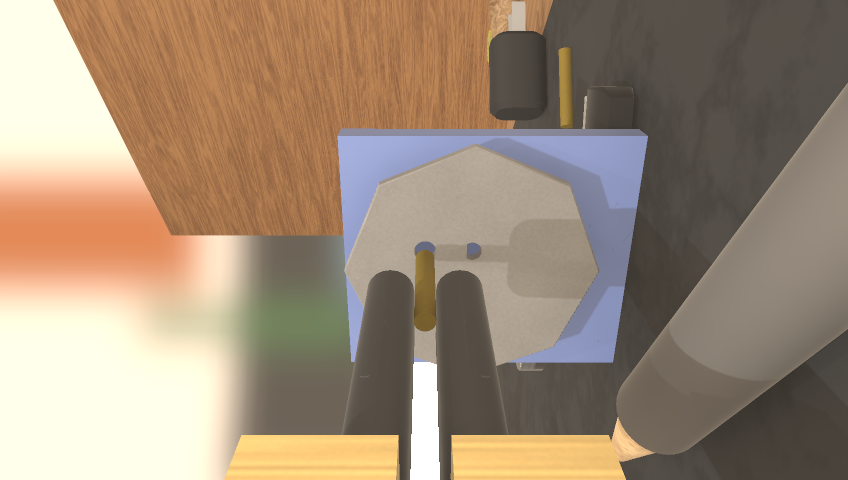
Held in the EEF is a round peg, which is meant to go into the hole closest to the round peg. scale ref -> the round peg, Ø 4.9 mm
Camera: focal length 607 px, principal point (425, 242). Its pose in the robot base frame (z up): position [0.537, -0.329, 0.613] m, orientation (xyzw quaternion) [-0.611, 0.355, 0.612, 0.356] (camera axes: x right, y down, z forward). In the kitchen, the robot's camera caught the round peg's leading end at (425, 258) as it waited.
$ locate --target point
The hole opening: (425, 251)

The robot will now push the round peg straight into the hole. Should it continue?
Yes. It's lined up and straight, so slide it straight in.

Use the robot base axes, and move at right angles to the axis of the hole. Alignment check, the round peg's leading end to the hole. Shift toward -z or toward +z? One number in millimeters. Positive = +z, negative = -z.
0

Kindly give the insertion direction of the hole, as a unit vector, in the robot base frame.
[-0.09, 1.00, 0.00]

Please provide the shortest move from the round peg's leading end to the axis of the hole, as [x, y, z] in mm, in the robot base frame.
[0.4, 0.0, 0.0]

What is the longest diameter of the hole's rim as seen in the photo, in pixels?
22

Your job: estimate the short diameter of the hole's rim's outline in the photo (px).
20

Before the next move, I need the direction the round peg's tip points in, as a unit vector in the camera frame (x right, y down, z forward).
[0.00, -0.42, 0.91]

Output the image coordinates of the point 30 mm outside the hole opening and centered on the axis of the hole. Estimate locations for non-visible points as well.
(424, 308)

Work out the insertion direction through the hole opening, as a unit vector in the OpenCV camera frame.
[0.00, -0.41, 0.91]

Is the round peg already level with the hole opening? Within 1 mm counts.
no

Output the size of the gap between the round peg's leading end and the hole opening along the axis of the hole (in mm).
3

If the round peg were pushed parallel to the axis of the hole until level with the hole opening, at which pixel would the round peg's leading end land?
(425, 252)

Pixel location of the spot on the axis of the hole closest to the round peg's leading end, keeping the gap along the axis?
(425, 256)
